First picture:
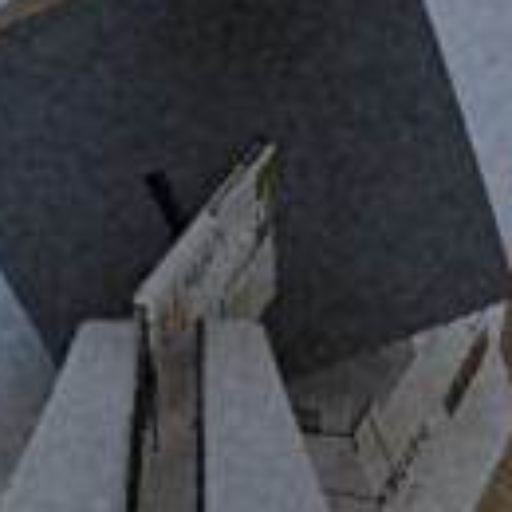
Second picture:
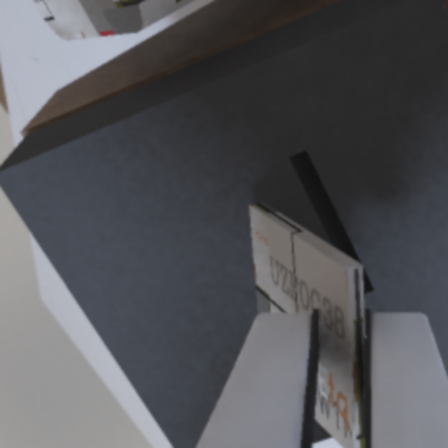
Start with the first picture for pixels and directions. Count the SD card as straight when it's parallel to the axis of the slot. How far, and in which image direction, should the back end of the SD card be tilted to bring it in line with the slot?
27° to the right
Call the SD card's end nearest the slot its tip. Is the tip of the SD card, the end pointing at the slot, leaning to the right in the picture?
Yes
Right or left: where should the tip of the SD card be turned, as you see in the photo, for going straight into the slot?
left
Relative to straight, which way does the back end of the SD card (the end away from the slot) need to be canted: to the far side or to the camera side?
Camera side
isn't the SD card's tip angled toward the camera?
yes
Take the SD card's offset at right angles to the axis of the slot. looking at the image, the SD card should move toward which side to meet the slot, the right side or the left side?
the left side
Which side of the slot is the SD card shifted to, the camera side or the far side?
The camera side, 6 mm.
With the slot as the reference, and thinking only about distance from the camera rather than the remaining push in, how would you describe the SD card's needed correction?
Further from the camera
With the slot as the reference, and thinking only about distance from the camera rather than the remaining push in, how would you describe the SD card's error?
Closer to the camera than the target
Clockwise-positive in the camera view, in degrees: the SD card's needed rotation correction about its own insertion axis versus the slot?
-23°
